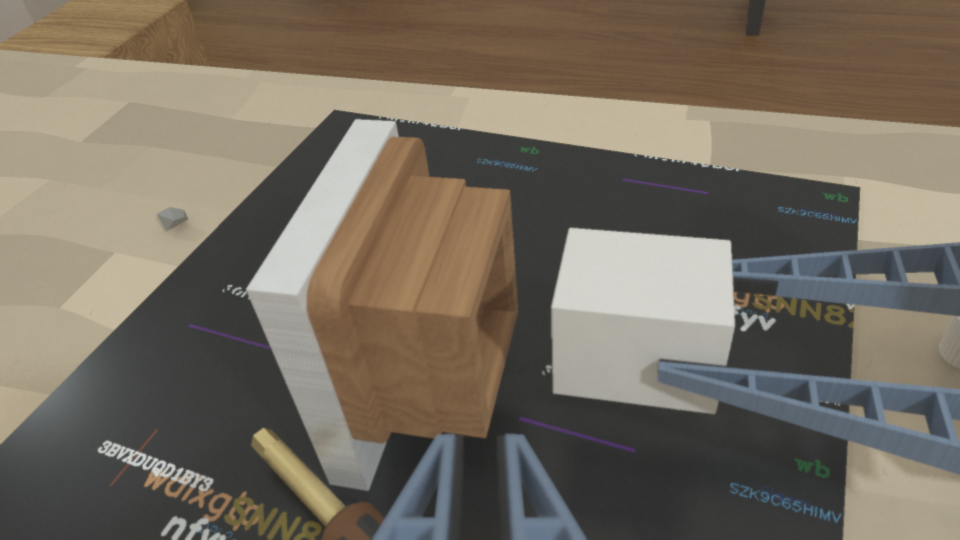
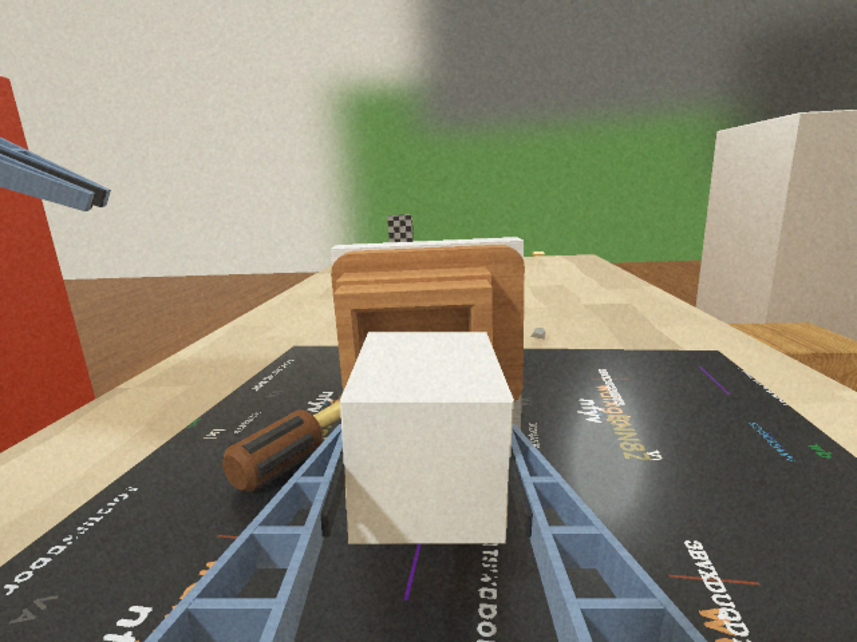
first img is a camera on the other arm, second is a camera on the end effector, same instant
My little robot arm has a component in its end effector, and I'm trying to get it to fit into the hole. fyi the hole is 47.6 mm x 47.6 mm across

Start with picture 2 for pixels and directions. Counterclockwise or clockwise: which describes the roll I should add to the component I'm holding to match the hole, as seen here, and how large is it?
Counterclockwise, 3°.
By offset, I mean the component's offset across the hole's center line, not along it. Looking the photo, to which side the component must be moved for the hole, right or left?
Left
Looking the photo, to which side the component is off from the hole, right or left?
Right
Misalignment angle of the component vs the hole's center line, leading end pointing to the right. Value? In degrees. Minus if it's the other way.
0
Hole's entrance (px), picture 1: [497, 313]
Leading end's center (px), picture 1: [560, 310]
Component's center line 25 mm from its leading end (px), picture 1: [630, 317]
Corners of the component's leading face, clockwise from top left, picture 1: [568, 228], [568, 311], [552, 393], [551, 307]
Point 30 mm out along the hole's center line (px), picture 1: [579, 322]
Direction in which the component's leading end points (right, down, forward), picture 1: [-0.97, -0.09, 0.22]
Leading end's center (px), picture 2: [427, 385]
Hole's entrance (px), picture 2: [416, 365]
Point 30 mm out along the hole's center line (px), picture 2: [414, 395]
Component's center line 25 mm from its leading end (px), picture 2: [427, 417]
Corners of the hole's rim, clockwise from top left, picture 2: [355, 313], [471, 308], [473, 413], [365, 417]
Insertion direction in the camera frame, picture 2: [0.00, -0.28, 0.96]
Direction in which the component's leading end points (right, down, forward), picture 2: [0.00, -0.28, 0.96]
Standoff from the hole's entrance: 22.5 mm
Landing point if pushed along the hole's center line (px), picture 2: [427, 363]
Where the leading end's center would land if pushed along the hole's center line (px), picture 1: [500, 303]
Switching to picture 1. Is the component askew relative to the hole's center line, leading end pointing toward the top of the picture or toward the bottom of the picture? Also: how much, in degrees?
0 degrees
